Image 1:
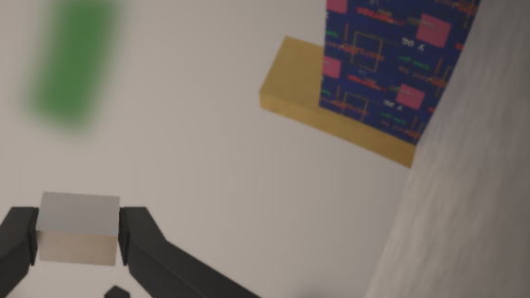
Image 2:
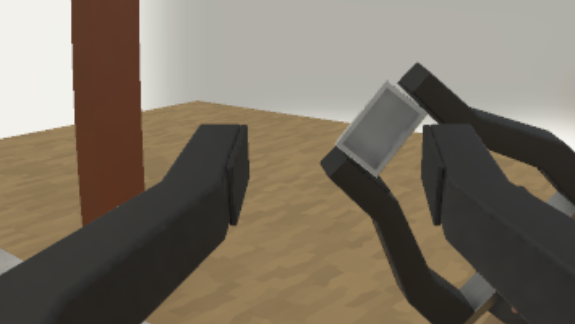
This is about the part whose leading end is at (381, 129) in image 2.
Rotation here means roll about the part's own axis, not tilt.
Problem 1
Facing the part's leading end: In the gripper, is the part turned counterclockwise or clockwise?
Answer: counterclockwise
